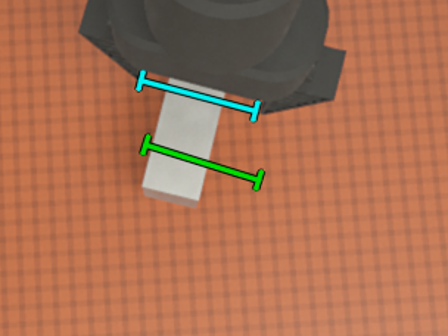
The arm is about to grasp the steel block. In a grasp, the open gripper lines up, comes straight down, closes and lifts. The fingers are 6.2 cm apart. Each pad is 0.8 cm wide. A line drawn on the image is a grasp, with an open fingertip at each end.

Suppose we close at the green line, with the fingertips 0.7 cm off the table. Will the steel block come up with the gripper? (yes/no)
yes
